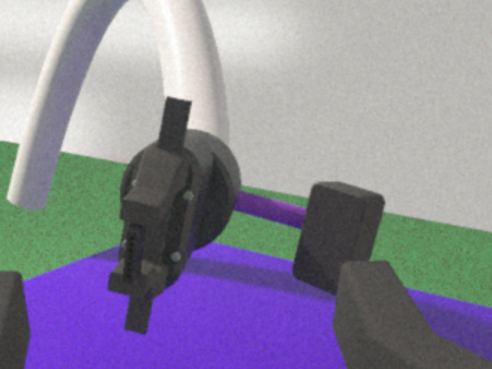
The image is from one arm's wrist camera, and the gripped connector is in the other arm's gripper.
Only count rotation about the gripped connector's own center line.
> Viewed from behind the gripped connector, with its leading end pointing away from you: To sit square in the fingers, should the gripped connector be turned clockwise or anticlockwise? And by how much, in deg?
4 degrees anticlockwise
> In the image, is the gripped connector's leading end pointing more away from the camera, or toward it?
Toward
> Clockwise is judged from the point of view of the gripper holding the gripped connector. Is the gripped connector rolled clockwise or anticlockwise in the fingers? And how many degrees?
4 degrees clockwise
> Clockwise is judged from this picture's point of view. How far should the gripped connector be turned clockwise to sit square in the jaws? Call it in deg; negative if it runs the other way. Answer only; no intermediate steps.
4
